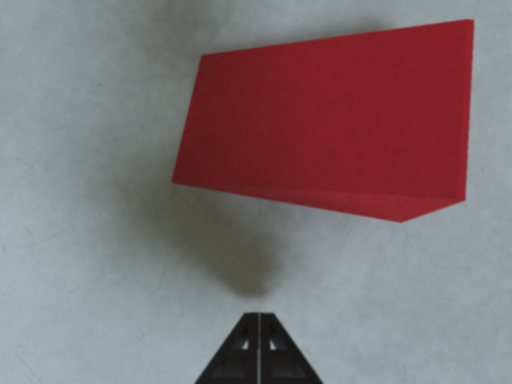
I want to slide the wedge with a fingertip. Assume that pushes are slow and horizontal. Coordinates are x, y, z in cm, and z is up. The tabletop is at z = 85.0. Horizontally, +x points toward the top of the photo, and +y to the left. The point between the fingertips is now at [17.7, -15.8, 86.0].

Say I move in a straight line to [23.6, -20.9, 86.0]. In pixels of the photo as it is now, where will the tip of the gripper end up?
[405, 144]

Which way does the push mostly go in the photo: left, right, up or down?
up

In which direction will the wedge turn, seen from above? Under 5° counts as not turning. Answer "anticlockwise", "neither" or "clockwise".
anticlockwise

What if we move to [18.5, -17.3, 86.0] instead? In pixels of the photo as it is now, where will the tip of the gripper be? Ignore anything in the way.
[307, 295]
